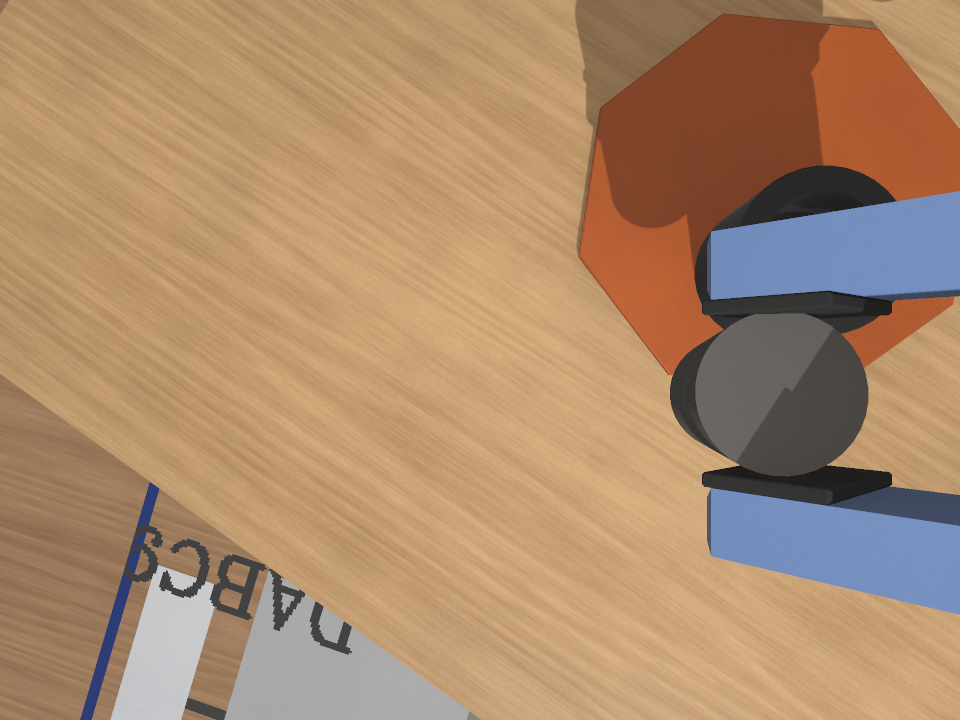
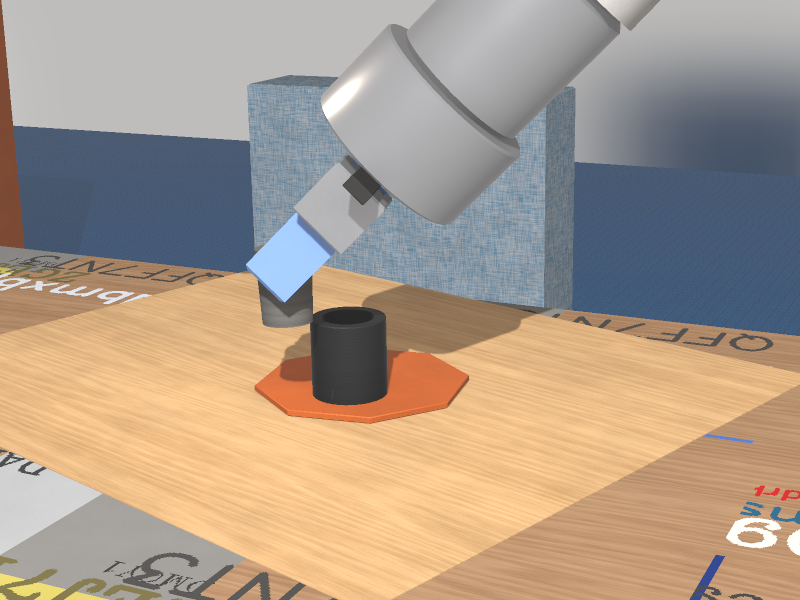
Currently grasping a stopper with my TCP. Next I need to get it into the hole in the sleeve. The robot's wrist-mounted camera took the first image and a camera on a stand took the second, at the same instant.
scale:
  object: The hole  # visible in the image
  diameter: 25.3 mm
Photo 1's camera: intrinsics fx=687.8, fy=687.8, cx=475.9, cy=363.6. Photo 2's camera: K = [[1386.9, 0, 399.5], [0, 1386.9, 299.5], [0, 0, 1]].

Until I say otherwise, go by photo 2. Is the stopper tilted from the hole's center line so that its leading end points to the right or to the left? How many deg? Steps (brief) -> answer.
Leading end at (287, 321)
10 mm back along its center line: (286, 300)
If it were straight, that would be at (287, 300)
The difference has a component of 0.6 px to the left
At about 2.21 px/mm, that's 0.6 / 2.21 = 0.3 mm
Its rear end leans asin(0.3 / 10) = 2° that way, so its leading end points to the right
=> Right, 2 degrees

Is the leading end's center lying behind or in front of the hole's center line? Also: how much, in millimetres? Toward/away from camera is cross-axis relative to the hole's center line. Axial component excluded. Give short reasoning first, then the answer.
Photo 2: leading end at (287, 321), hole at (348, 316)
Photo 1: leading end at (726, 393), hole at (824, 250)
Let g be the gap along the axis, d the offset away from photo 2's camera, and s the offset to the right in photo 2
s ≈ -28.0 mm
In photo 2 it looks -1.5 mm out along the axis: 0.96 g + 0.28 d + 0.01 s = -1.5
In photo 1 it looks 20.3 mm across the axis (down is positive): -0.99 d + 0.15 s = 20.3
Solving: g = 5.9 mm, d = -24.7 mm
=> In front, 24.7 mm

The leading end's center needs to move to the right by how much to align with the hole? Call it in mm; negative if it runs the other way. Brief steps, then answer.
Leading end at (287, 321), hole at (348, 316)
Gap along the axis ≈ 6.0 mm
Pushed straight in, it lands at (288, 334)
Its miss has a component of 60.1 px to the left
Scale that way ≈ 2.15 px/mm
Offset = 60.1 / 2.15 = 28.0 mm
=> 28.0

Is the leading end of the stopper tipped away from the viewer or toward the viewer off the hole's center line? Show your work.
If it were straight, the stopper would be seen about 73° from end-on
It's seen about 77° from end-on
Its rear end leans 77 - 73 = 4° away from the viewer, so its leading end points toward the viewer
=> Toward
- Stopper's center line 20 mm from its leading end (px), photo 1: (754, 393)
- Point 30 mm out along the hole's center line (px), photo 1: (899, 220)
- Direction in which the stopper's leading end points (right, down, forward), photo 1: [0.12, 0.05, 0.99]
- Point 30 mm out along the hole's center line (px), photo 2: (346, 255)
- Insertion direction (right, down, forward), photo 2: [0.02, 0.96, 0.27]
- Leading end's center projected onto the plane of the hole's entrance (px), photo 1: (719, 392)

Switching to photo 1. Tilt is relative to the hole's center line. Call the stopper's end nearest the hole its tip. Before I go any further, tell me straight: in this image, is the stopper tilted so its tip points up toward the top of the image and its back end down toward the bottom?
No

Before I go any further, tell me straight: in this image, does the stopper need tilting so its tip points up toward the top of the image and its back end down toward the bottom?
Yes
